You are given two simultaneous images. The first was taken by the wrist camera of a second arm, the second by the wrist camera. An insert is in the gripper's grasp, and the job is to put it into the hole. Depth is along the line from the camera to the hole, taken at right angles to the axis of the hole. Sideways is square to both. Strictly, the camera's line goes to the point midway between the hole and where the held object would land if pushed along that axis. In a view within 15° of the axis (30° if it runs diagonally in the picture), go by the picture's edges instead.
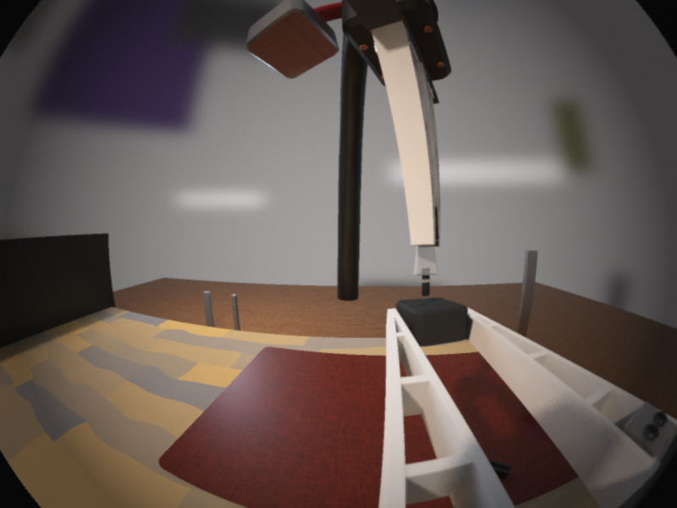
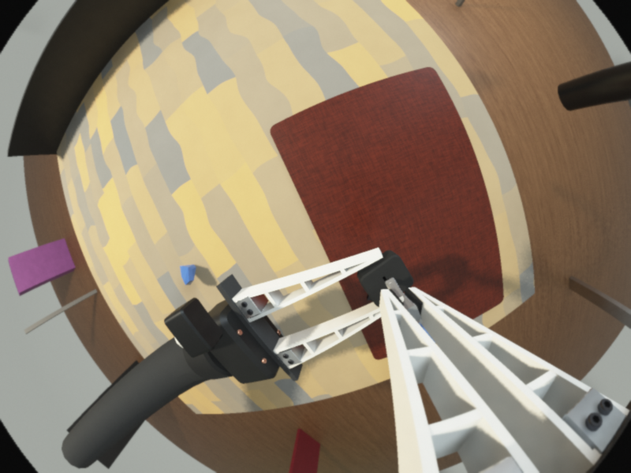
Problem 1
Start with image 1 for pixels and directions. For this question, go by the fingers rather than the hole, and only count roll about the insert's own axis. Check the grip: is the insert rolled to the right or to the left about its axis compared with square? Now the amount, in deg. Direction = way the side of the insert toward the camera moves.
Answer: Unclear from this view: probably between 7° left and 36° right. A closer look or another angle would help.
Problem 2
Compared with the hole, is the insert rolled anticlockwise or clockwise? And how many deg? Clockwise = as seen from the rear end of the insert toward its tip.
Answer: Hard to tell from this view: somewhere between 27° clockwise and 16° anticlockwise. I'd look again from closer, or from another side.
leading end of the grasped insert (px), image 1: [425, 295]
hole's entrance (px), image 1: [424, 304]
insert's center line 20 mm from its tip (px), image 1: [425, 255]
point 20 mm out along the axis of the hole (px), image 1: [425, 263]
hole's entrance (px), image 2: [385, 279]
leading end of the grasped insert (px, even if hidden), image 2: [388, 281]
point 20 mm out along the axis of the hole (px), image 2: [393, 290]
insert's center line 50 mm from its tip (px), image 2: [413, 316]
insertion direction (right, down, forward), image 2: [0.02, -0.15, 0.99]
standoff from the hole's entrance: 3.9 mm
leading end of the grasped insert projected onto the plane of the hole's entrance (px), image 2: [386, 279]
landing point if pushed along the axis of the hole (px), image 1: [425, 303]
